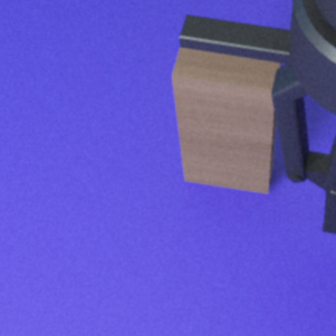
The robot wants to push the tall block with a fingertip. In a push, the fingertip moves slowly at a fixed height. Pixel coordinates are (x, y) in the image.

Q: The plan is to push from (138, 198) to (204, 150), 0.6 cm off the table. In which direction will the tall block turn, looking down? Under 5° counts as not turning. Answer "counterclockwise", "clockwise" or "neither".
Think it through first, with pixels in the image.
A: In the image, it goes mostly right.
The center of mass is at (228, 124). Projected to the push's height, it's at (229, 166).
The push's line passes above the center of mass.
Pushing right, above the center of mass, turns it clockwise.
Answer: clockwise
